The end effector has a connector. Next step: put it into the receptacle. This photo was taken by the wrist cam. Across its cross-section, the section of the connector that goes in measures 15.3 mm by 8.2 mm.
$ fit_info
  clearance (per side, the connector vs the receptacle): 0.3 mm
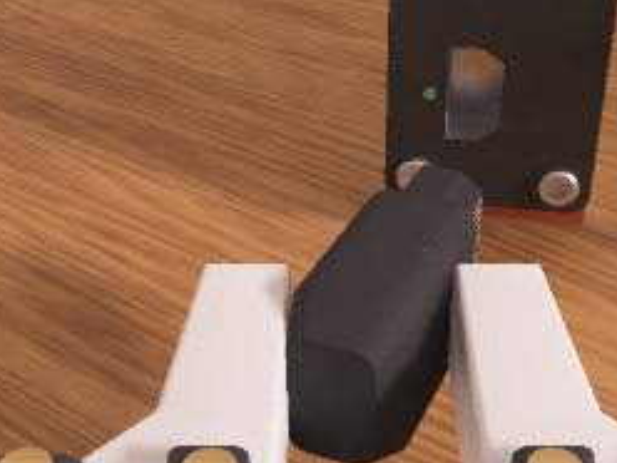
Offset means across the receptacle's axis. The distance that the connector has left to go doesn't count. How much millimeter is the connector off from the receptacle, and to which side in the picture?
0.7 mm to the left

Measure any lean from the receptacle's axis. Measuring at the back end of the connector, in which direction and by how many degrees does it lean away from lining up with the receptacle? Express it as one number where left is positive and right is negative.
+13.4°

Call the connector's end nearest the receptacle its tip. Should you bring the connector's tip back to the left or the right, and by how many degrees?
The left, 13.4°
